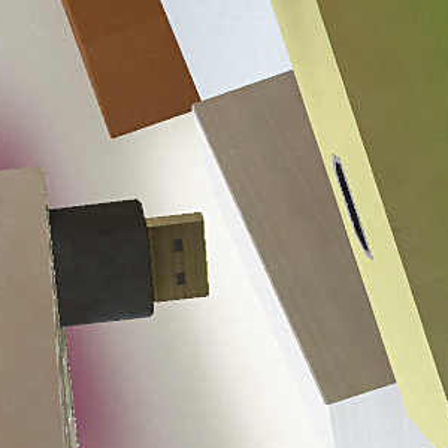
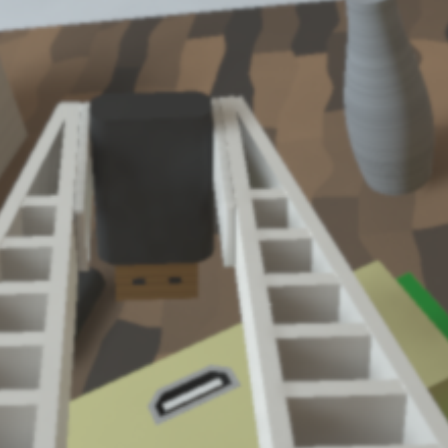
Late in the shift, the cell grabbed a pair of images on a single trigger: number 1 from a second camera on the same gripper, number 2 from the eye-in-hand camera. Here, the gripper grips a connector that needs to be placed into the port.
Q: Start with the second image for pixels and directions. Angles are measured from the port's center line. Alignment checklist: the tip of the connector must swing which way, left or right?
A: right

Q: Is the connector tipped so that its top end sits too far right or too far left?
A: right

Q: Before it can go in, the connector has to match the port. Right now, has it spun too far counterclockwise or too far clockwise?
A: clockwise

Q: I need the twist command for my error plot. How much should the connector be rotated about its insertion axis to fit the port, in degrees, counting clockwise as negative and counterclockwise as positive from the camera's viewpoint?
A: 19°

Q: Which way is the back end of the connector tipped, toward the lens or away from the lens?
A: Away from the lens

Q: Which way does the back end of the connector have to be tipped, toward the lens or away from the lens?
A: Toward the lens

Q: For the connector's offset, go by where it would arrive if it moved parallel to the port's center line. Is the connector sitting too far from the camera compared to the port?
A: Yes
